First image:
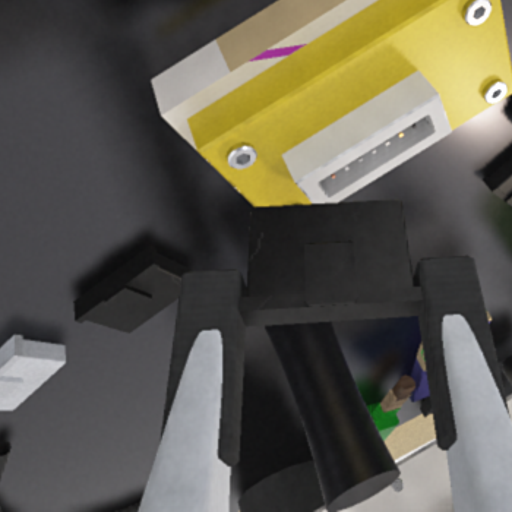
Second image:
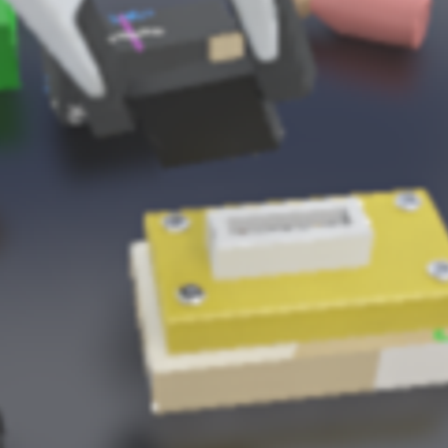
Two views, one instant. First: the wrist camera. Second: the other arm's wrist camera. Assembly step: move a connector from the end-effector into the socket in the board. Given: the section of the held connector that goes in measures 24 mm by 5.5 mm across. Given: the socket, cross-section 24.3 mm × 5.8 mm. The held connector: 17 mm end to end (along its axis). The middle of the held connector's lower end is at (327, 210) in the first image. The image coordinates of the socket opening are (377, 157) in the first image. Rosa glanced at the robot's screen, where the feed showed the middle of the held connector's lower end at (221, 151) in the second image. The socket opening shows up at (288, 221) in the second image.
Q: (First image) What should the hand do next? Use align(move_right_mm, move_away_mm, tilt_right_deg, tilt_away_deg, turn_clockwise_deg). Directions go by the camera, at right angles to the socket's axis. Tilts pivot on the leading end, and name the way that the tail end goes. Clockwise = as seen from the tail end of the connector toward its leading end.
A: align(12.3, 8.3, 21, 0, -21)
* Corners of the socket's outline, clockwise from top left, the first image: (316, 183), (429, 113), (436, 132), (328, 198)
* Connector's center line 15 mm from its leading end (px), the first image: (331, 299)
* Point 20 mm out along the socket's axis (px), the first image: (429, 237)
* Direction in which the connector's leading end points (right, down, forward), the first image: [-0.07, -0.80, 0.60]
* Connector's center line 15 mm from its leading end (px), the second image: (194, 86)
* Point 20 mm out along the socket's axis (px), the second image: (296, 129)
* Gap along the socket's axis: 11.0 mm
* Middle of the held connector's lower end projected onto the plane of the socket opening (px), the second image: (220, 199)
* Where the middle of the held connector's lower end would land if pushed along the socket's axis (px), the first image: (304, 165)
